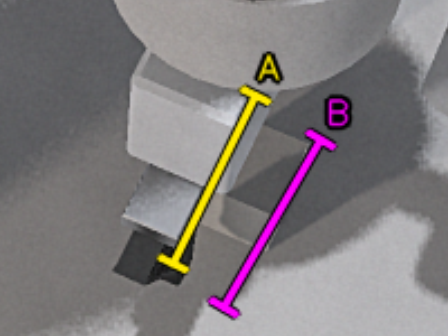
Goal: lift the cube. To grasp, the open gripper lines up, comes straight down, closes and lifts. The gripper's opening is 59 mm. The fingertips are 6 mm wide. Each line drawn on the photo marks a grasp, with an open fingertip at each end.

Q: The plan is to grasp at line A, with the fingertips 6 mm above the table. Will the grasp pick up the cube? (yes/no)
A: yes
